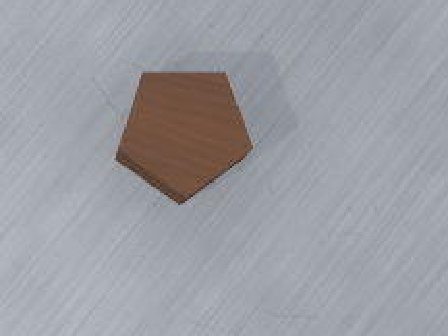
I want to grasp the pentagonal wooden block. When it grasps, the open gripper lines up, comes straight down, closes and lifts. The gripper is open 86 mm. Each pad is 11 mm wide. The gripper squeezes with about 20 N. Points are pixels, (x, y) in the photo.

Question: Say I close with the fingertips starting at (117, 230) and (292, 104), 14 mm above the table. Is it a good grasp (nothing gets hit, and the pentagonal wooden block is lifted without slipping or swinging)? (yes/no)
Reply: yes
